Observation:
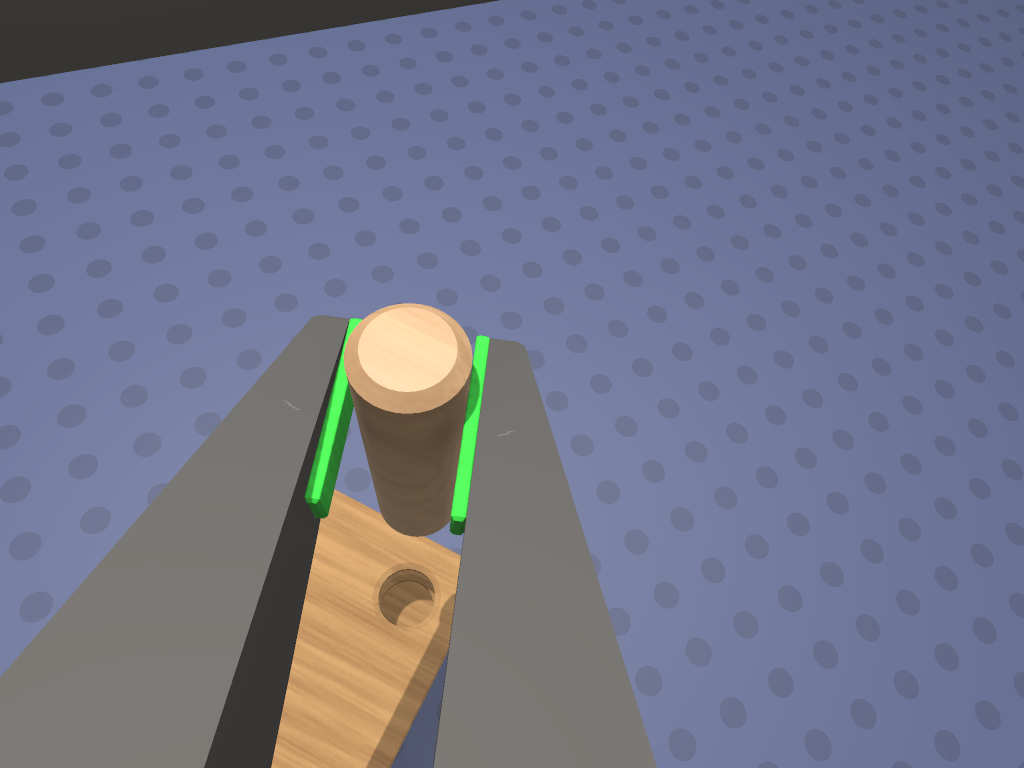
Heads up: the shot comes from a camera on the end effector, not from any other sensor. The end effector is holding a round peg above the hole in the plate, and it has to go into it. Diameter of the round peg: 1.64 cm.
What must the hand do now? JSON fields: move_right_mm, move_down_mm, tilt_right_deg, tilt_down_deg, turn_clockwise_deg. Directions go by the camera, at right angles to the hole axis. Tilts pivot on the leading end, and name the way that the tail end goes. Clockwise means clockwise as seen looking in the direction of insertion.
{"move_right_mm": -2.4, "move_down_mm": 5.6, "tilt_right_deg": 2, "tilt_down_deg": -1, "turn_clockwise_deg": 0}
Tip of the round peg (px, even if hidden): (418, 500)
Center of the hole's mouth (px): (406, 596)
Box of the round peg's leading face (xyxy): [388, 472, 448, 529]
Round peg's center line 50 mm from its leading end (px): (411, 391)
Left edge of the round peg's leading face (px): (388, 499)
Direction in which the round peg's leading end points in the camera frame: [-0.10, 0.47, 0.88]
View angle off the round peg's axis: 17.8°
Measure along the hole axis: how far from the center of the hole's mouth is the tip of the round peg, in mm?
Can't tell exactly from nearly end-on: roughly 72 to 94 mm. A look from the side would settle it.
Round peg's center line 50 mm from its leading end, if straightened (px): (422, 389)
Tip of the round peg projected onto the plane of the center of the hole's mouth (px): (416, 578)
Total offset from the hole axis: 6.1 mm
